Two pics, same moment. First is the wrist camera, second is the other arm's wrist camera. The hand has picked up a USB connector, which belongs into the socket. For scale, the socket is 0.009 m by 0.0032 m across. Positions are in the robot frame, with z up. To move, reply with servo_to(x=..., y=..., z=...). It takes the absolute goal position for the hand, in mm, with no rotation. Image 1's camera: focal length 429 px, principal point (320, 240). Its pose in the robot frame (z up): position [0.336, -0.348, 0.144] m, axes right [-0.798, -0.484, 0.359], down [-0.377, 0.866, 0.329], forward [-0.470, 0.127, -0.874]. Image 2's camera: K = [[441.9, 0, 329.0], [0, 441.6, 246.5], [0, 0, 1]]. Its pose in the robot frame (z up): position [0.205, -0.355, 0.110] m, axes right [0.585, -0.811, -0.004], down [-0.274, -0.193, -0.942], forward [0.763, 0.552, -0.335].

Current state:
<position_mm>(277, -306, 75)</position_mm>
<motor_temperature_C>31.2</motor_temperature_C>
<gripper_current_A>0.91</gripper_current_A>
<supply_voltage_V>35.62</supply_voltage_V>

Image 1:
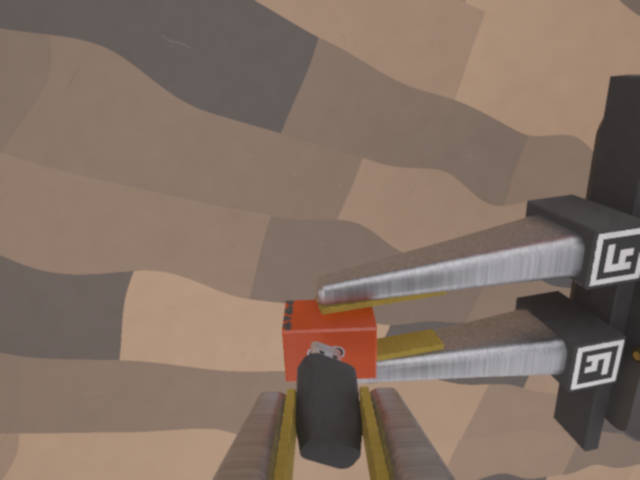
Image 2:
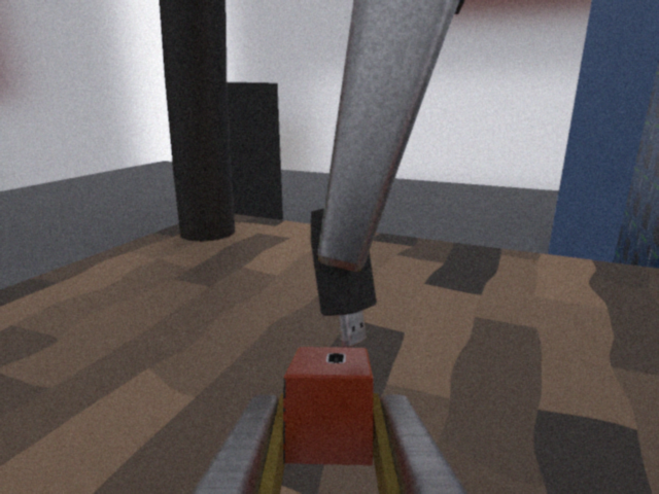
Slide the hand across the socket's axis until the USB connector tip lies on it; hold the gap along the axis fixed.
servo_to(x=275, y=-303, z=75)
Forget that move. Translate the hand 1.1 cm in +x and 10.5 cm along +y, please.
servo_to(x=288, y=-201, z=75)
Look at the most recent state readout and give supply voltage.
35.62 V
